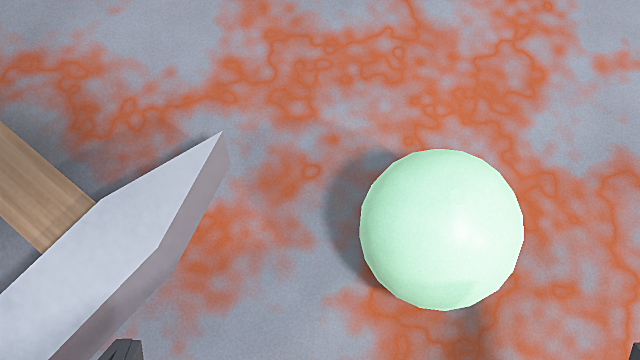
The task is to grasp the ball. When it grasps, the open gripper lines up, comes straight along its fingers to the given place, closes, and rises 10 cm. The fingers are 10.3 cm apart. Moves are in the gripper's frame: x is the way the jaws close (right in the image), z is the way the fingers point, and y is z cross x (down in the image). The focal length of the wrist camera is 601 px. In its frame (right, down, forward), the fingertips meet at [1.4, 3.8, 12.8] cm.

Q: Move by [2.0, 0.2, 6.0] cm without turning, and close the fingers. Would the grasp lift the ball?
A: Yes.
